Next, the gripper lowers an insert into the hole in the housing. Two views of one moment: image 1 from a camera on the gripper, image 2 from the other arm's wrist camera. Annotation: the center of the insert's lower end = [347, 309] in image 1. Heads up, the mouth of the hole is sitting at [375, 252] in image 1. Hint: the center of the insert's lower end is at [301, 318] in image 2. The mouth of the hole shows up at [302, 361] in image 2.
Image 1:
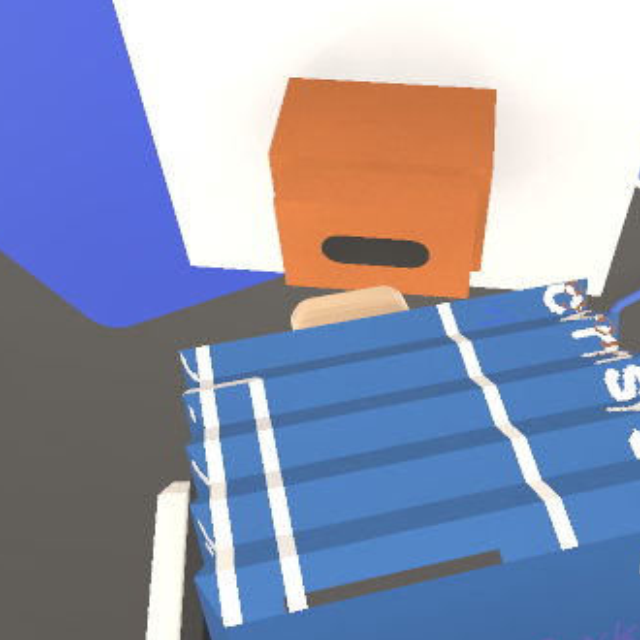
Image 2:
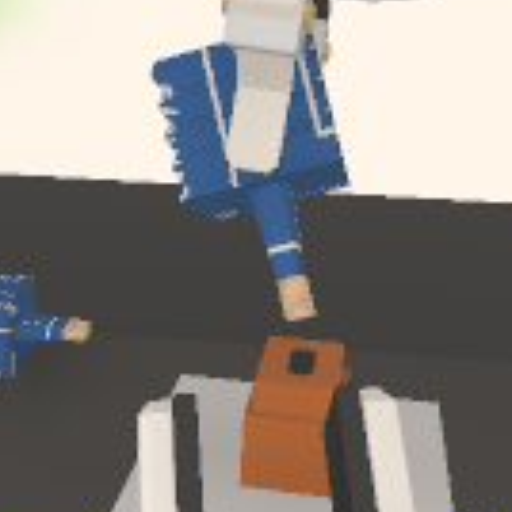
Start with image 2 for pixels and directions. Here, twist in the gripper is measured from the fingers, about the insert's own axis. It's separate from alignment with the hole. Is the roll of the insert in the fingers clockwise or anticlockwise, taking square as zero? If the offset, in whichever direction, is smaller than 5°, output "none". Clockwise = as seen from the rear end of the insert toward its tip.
none
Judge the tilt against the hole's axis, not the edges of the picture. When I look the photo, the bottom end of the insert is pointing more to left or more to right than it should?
right
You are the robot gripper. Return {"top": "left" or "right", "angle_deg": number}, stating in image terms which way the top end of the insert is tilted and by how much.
{"top": "left", "angle_deg": 18}
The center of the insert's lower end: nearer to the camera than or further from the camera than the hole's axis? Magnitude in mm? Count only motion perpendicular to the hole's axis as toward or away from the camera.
nearer, 2.8 mm
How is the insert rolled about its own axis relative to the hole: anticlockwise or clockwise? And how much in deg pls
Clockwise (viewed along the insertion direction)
anticlockwise, 1°
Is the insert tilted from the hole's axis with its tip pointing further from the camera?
no
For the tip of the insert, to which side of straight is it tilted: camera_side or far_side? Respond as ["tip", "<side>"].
["tip", "camera_side"]
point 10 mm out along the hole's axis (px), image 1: [368, 300]
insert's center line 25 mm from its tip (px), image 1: [385, 410]
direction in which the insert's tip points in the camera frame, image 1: [-0.23, -0.55, 0.80]
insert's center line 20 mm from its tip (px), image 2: [282, 239]
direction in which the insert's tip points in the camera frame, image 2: [0.22, 0.97, -0.11]
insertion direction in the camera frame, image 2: [-0.04, 0.96, 0.28]
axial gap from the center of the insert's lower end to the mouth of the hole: 12.7 mm
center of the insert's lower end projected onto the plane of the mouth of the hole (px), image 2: [297, 365]
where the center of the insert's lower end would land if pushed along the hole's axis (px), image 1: [357, 247]
